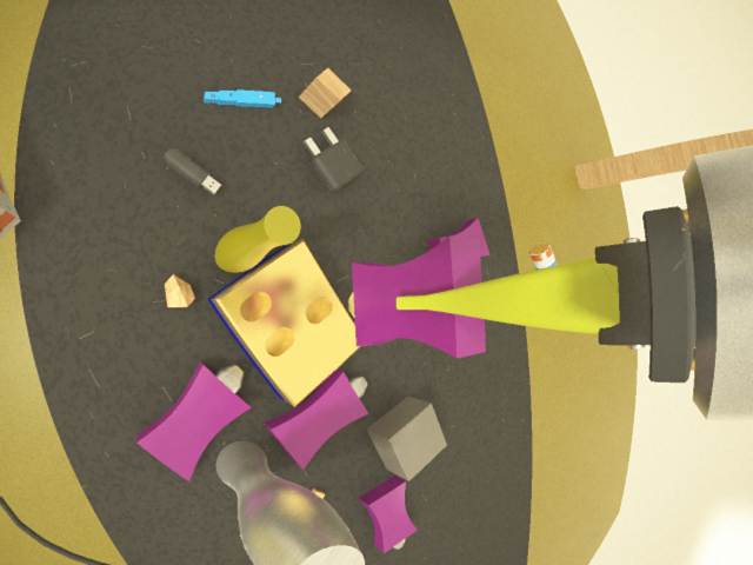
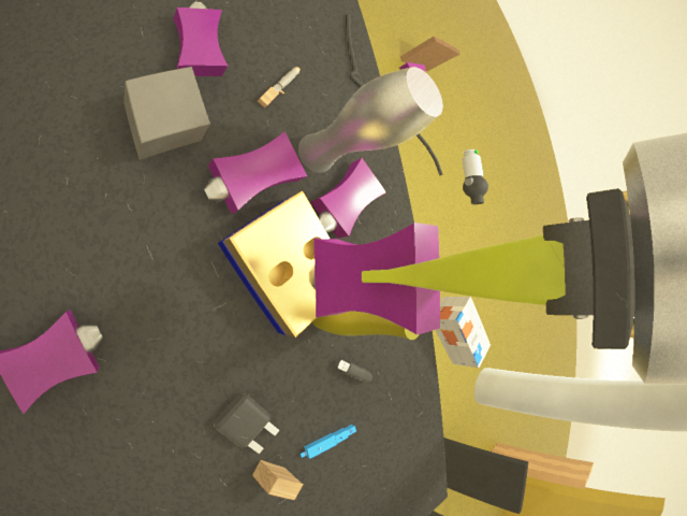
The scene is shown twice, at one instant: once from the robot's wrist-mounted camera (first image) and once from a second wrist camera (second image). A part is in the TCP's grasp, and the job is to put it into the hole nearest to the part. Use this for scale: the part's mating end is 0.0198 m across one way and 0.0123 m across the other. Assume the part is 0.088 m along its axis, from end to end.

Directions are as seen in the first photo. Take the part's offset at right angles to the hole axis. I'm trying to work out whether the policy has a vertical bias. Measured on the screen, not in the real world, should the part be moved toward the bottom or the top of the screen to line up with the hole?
Bottom
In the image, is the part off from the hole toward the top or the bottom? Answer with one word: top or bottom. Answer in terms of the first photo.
top
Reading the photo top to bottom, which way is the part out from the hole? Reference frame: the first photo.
Toward the top
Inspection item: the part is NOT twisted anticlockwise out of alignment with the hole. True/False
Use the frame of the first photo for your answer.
False
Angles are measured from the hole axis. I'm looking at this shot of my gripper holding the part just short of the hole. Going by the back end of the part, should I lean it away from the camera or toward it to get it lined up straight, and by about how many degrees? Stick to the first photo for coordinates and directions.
Away from the camera, 1.9°
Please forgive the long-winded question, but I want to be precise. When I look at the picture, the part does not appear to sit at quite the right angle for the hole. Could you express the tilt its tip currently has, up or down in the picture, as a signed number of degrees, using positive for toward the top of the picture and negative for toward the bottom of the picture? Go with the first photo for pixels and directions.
-2.0°
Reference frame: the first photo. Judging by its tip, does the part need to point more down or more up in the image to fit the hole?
up
